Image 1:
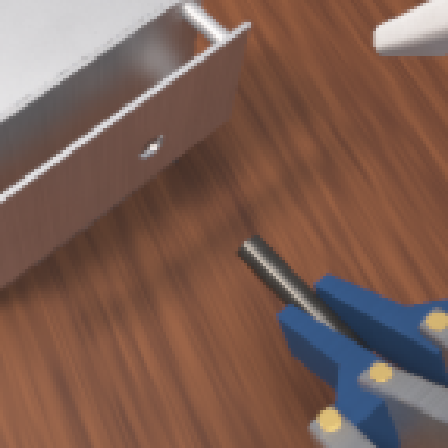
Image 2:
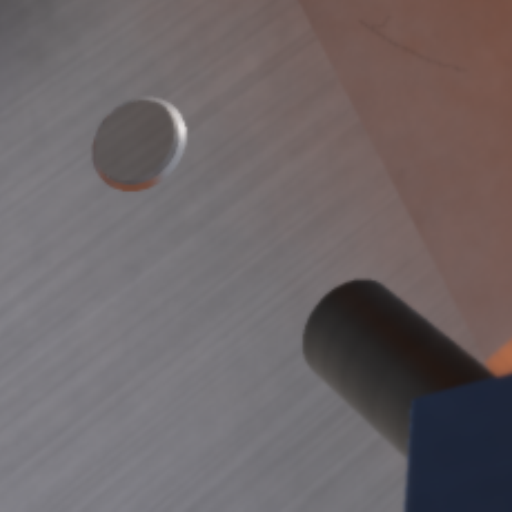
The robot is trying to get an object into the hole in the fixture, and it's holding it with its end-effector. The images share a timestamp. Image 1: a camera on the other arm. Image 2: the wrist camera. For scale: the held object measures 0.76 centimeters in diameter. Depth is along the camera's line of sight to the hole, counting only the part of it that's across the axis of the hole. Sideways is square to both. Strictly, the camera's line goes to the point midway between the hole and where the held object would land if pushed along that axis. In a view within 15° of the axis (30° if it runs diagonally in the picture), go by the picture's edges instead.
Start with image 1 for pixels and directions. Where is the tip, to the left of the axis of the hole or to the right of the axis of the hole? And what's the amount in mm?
0 mm
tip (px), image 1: (247, 244)
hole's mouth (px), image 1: (151, 147)
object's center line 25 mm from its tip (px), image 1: (319, 318)
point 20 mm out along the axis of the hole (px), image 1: (201, 198)
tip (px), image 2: (350, 329)
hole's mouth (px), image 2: (139, 144)
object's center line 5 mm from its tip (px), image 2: (387, 362)
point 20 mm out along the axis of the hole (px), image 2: (241, 233)
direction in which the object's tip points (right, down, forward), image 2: [-0.55, -0.26, 0.79]
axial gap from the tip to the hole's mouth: 37 mm
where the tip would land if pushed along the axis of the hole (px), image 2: (139, 144)
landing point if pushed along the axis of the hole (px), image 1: (151, 147)
